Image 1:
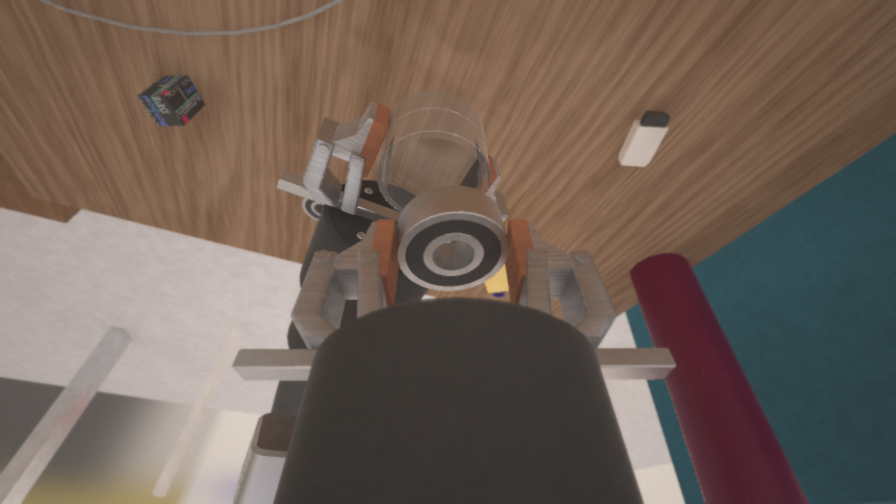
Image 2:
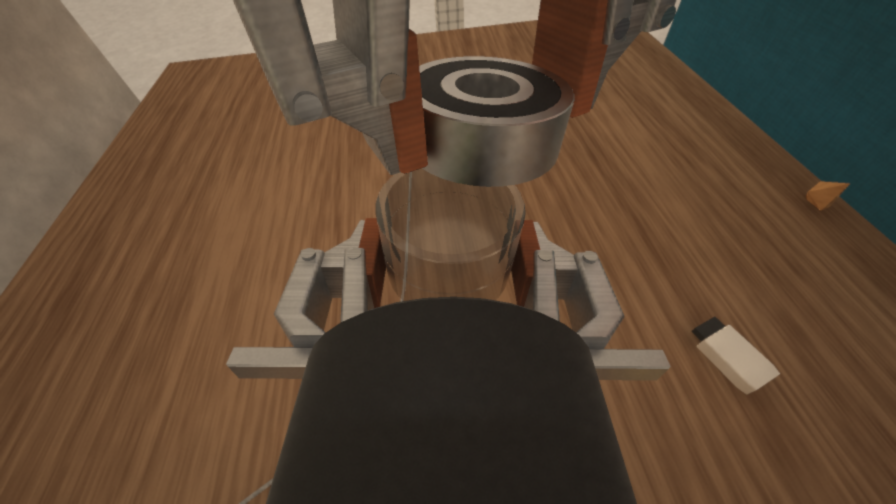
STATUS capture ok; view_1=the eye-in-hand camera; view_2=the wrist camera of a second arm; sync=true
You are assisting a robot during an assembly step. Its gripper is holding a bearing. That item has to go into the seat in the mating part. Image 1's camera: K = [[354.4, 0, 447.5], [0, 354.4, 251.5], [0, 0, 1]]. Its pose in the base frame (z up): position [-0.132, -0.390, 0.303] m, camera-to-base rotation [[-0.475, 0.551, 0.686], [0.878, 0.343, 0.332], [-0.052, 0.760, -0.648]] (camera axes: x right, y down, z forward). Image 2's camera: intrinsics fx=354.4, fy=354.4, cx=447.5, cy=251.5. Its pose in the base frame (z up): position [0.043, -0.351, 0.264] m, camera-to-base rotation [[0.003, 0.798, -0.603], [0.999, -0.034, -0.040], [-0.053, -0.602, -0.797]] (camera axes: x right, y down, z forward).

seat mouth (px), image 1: [433, 181]
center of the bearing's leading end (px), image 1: [450, 228]
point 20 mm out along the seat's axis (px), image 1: [433, 214]
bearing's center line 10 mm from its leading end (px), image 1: [452, 246]
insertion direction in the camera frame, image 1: [-0.02, -0.77, 0.64]
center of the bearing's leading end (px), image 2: [481, 141]
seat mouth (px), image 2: [450, 202]
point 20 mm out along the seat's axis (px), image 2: [452, 152]
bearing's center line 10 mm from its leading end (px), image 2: [485, 105]
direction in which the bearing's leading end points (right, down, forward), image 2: [-0.03, 0.70, 0.72]
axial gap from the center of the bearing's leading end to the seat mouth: 24.0 mm
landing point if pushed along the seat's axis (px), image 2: [474, 204]
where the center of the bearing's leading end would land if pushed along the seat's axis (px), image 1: [448, 189]

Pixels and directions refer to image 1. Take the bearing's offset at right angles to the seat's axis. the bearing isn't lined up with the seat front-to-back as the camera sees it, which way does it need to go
forward, toward the camera

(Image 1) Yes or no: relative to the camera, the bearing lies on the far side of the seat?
Yes

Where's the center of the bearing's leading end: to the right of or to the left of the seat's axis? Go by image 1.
right

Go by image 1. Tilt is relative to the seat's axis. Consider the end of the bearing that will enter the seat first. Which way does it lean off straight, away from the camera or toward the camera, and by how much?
Away from the camera, 5°

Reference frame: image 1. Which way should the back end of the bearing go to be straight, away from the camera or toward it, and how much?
Away from the camera, 5 degrees.

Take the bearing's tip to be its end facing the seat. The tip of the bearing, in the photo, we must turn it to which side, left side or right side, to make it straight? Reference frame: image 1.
right

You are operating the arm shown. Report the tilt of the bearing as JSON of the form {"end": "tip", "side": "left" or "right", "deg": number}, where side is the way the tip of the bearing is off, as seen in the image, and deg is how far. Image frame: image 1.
{"end": "tip", "side": "left", "deg": 4}
